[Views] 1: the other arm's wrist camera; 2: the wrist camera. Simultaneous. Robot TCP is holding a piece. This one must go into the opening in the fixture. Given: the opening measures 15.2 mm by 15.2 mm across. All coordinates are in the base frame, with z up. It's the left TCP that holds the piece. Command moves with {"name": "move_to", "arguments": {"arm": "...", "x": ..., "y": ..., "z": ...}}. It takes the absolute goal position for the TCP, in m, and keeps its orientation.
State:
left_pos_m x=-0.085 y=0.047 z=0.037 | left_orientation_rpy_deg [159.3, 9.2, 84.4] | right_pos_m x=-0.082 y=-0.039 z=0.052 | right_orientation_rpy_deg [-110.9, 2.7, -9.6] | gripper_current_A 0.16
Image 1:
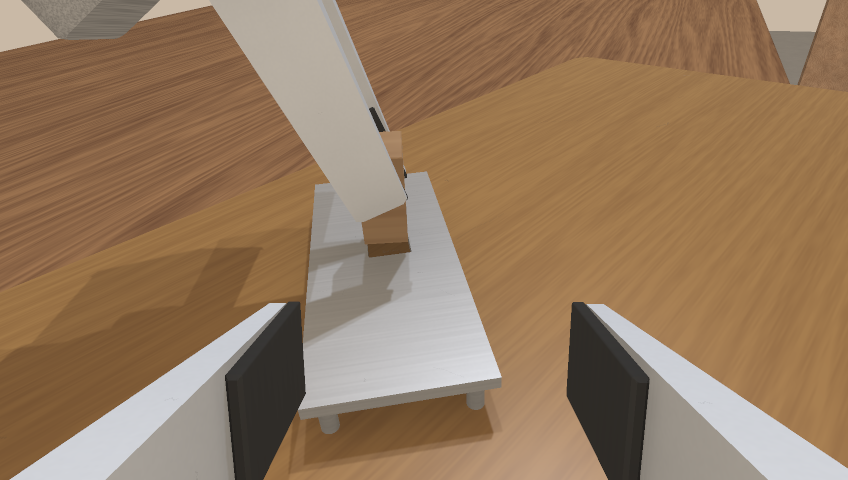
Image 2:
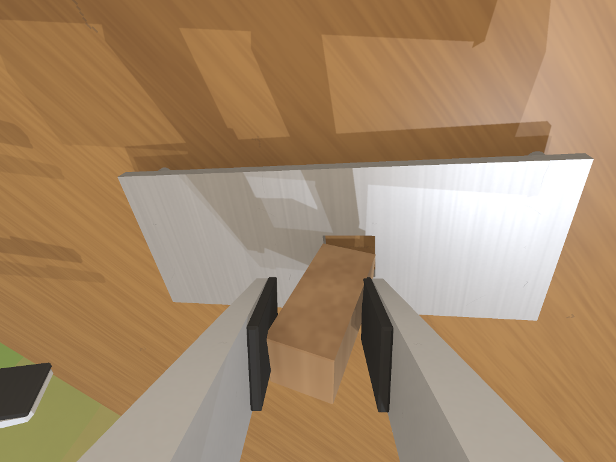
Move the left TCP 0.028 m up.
{"name": "move_to", "arguments": {"arm": "left", "x": -0.085, "y": 0.047, "z": 0.065}}

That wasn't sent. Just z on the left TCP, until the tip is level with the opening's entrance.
{"name": "move_to", "arguments": {"arm": "left", "x": -0.085, "y": 0.047, "z": 0.031}}

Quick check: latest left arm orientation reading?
[159.3, 9.2, 84.4]
